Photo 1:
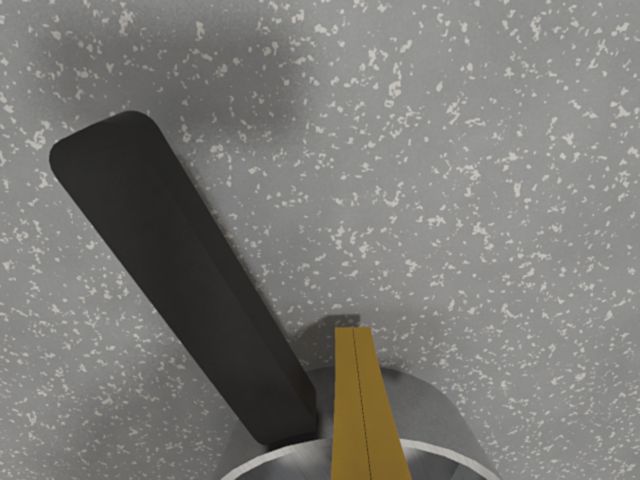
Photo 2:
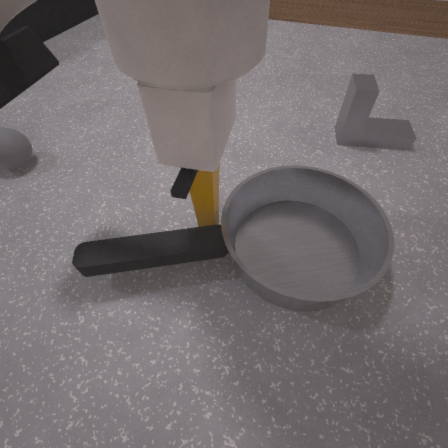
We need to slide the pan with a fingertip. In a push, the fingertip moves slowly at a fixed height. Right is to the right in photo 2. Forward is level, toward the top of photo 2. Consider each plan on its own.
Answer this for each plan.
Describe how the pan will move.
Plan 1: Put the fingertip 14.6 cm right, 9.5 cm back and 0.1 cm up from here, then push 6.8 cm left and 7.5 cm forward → It slides, and turns counterclockwise by about 10° (seen from above).
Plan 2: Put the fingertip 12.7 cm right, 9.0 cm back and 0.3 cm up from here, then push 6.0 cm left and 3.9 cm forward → It slides, and turns clockwise by about 20° (seen from above).
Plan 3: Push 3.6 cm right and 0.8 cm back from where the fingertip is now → It slides along with almost no turn.
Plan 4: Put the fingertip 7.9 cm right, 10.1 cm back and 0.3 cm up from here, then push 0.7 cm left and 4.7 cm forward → It slides along with almost no turn.
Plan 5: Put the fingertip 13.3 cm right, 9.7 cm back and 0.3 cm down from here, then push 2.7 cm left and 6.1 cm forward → It slides, and turns counterclockwise by about 15° (seen from above).
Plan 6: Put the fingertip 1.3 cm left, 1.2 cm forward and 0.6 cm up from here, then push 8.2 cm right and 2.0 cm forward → It slides, and turns clockwise by about 35° (seen from above).
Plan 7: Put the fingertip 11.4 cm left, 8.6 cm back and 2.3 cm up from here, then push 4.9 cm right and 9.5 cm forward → It slides, and turns clockwise by about 25° (seen from above).
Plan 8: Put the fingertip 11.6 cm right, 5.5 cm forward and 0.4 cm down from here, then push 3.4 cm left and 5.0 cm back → It slides along with almost no turn.
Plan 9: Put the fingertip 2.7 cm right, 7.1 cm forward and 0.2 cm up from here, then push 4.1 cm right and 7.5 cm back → It slides, and turns clockwise by about 10° (seen from above).
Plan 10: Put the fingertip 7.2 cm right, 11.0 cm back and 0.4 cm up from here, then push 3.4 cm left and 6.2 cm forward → It slides, and turns clockwise by about 20° (seen from above).
